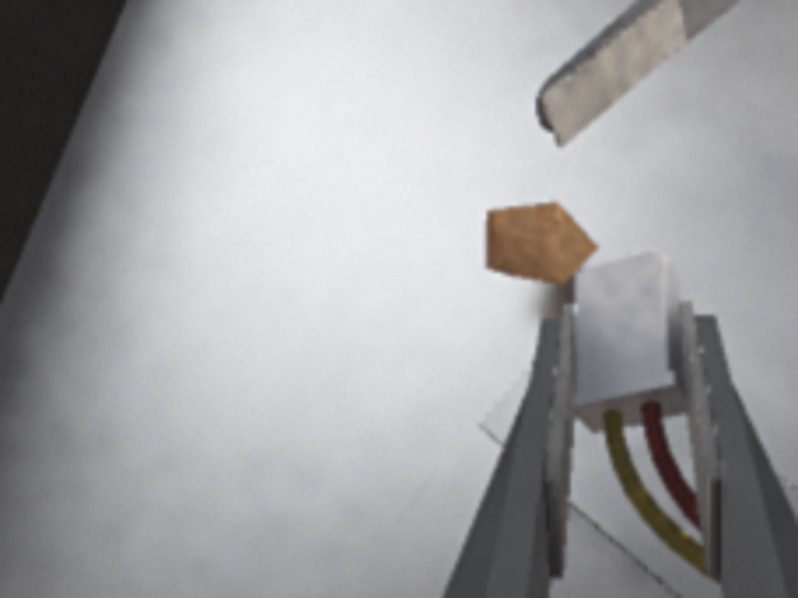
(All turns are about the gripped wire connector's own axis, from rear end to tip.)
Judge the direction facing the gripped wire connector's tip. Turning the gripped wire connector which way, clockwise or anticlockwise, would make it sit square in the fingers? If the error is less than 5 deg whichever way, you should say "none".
Anticlockwise
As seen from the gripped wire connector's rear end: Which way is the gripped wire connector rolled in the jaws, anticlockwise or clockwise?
Anticlockwise
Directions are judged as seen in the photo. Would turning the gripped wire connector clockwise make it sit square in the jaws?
Yes
